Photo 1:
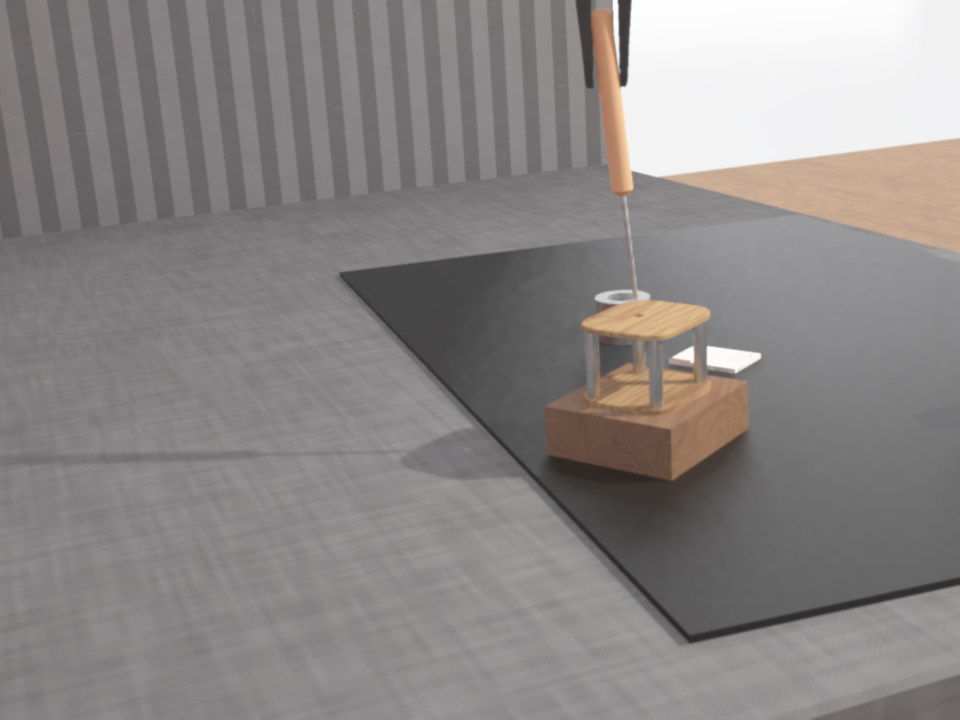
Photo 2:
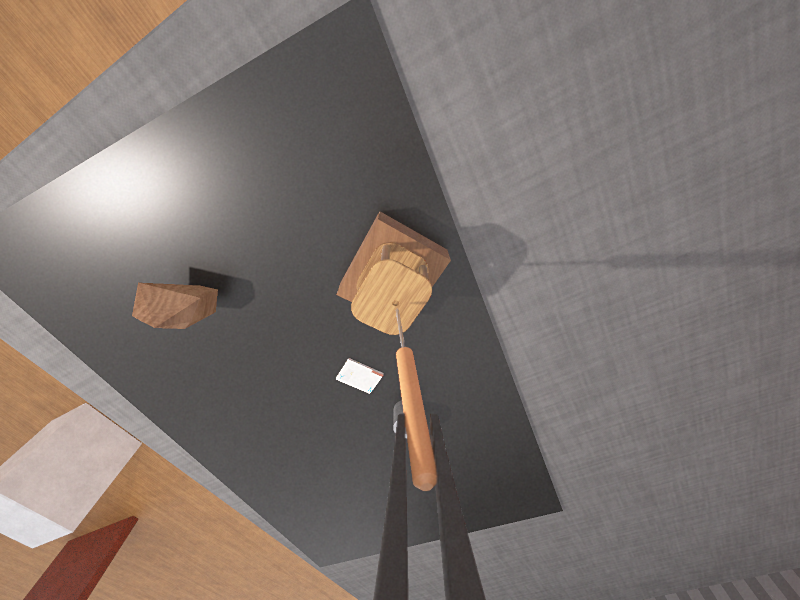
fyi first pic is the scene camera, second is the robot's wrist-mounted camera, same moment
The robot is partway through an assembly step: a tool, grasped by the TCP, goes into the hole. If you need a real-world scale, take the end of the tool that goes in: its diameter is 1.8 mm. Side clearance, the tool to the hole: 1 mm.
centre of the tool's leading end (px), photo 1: (636, 301)
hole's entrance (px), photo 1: (638, 315)
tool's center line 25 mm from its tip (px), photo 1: (627, 233)
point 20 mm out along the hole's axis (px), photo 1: (636, 260)
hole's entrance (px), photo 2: (395, 303)
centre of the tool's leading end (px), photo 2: (396, 308)
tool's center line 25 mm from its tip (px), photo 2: (401, 333)
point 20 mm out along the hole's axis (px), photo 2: (395, 322)
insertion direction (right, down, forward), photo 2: [0.00, -0.49, 0.87]
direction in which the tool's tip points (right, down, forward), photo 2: [-0.09, -0.48, 0.87]
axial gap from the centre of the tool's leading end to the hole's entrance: 5 mm
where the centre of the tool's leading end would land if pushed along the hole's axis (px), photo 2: (397, 303)
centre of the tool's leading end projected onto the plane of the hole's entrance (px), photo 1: (636, 315)
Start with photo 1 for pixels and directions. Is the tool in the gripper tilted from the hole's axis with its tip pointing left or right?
right
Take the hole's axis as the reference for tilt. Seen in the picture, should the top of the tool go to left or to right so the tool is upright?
right
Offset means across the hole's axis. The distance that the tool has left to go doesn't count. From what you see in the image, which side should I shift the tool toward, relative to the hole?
The right
